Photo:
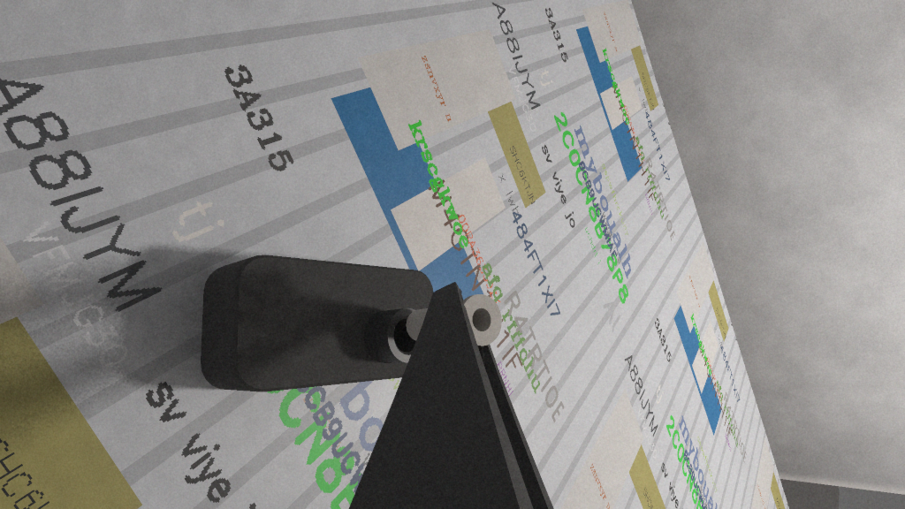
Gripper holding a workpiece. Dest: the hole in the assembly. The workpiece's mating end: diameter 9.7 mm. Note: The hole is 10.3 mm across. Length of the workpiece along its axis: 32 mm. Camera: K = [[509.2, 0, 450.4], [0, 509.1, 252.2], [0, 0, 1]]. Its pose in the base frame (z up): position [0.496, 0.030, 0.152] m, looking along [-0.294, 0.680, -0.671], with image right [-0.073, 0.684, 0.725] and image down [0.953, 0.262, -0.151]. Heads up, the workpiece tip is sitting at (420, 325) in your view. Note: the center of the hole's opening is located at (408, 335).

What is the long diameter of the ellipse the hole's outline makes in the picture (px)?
34 px
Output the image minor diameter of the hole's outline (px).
25 px
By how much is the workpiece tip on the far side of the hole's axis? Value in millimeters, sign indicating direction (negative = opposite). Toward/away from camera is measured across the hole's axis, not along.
2
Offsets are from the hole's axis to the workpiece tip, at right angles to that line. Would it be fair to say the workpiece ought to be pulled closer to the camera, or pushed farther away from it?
pulled
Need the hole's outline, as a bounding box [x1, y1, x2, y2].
[395, 318, 420, 352]
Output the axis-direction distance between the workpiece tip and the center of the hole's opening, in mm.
3 mm
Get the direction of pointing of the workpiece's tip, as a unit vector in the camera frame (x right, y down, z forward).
[-0.55, 0.16, 0.82]
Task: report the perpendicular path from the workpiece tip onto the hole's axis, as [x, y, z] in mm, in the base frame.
[3.1, -1.8, 0.0]
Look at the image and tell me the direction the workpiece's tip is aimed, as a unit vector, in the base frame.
[-0.05, 0.23, -0.97]
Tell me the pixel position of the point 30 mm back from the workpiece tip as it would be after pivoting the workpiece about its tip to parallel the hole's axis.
(497, 319)
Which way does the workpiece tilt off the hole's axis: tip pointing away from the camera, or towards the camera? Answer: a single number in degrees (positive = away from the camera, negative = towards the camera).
13
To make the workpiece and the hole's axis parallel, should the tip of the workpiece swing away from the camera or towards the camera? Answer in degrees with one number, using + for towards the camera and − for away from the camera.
13
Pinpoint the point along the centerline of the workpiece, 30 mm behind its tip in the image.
(478, 320)
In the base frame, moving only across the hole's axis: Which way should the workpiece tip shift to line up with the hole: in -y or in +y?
-y
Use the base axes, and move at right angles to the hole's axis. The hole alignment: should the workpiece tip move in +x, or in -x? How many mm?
+x, 3 mm
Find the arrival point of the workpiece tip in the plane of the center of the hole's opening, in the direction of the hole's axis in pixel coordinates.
(413, 325)
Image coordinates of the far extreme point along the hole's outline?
(420, 334)
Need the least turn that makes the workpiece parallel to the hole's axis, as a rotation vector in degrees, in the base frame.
[-13, -3, 0]
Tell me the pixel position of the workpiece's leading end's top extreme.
(419, 309)
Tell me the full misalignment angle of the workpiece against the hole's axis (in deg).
13°
